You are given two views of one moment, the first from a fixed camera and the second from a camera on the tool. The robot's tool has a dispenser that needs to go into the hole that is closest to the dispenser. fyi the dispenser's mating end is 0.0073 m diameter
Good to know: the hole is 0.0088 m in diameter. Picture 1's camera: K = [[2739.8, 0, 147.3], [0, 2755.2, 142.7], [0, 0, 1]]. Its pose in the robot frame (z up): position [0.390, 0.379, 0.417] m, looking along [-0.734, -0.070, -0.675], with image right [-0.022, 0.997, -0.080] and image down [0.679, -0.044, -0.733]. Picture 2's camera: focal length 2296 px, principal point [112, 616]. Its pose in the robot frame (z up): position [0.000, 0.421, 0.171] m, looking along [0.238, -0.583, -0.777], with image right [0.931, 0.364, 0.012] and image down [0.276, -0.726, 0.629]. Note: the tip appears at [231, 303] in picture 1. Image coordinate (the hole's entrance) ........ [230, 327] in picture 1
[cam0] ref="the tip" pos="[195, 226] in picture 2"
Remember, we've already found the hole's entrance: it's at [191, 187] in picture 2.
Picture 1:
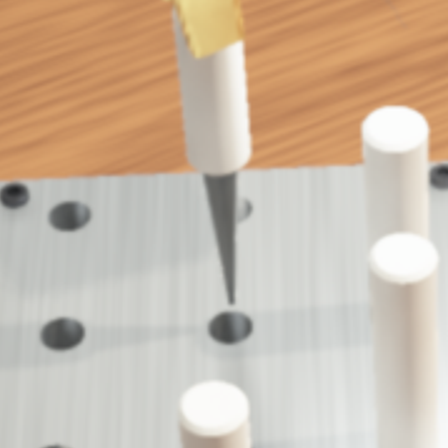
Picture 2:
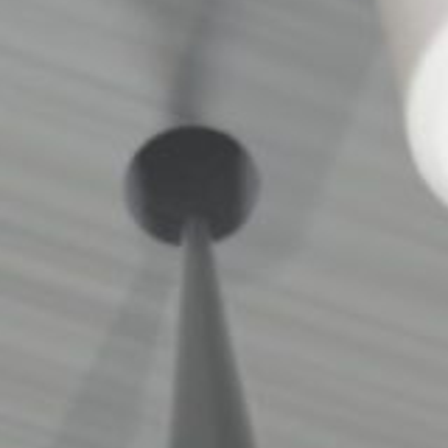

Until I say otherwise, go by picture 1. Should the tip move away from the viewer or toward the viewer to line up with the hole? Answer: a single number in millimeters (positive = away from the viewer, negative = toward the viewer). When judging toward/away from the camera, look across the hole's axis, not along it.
-0.2
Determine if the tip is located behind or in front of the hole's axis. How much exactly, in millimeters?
0.2 mm behind
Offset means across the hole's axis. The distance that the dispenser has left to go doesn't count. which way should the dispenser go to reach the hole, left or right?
left
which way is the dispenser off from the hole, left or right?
right
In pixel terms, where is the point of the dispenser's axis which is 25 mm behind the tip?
[223, 207]
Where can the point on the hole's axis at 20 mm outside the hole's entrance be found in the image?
[223, 252]
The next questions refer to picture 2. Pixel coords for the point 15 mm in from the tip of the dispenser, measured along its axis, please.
[205, 358]
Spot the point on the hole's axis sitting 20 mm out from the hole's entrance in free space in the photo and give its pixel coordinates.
[204, 356]
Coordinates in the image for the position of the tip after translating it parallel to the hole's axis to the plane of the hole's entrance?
[191, 177]
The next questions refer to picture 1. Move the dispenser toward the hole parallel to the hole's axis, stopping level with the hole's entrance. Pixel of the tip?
[233, 326]
